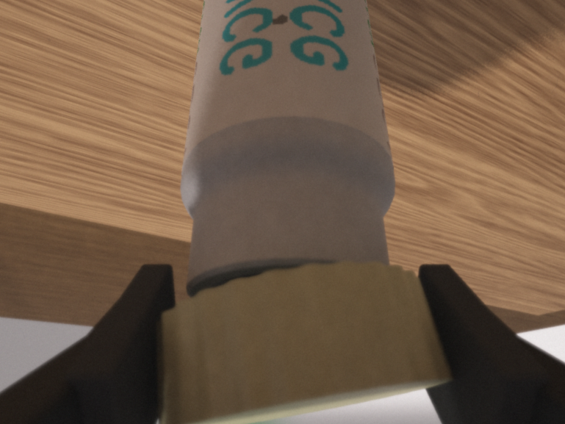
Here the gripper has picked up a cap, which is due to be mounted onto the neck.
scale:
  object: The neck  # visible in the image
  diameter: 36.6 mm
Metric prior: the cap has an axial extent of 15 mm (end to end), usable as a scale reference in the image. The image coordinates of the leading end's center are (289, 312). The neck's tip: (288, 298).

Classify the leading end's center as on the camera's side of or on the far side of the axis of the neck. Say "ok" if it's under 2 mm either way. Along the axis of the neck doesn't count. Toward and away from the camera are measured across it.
camera's side

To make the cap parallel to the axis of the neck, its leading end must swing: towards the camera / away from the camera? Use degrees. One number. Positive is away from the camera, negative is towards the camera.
0

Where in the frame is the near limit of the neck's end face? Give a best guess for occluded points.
(288, 264)

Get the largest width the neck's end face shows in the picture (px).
198

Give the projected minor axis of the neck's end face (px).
56

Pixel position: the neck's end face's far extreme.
(289, 321)

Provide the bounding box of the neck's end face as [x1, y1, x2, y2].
[190, 264, 388, 321]

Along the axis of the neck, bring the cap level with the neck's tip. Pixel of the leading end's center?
(289, 291)

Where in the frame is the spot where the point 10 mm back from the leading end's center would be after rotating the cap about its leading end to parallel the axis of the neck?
(290, 376)

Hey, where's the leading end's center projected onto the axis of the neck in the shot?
(289, 318)

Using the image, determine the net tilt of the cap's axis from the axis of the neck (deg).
9
